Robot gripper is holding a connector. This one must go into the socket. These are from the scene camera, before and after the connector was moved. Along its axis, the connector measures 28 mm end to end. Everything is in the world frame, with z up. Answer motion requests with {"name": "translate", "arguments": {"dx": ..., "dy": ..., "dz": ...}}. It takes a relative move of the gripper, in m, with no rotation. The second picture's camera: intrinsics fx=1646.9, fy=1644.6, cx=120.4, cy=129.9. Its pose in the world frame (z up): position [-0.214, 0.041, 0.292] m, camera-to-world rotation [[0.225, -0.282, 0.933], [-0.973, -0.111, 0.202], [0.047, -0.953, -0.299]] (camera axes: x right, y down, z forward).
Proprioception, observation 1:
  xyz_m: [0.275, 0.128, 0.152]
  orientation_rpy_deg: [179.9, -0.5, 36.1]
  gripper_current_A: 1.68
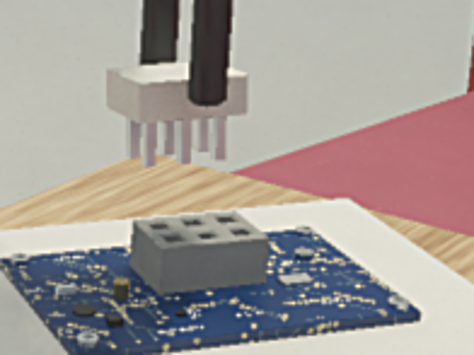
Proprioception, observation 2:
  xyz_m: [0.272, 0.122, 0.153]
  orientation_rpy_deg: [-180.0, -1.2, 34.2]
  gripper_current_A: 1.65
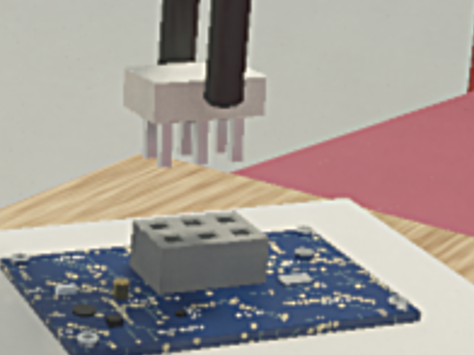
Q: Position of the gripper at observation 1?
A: [0.275, 0.128, 0.152]

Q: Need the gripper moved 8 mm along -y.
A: {"name": "translate", "arguments": {"dx": 0.000, "dy": -0.008, "dz": 0.000}}
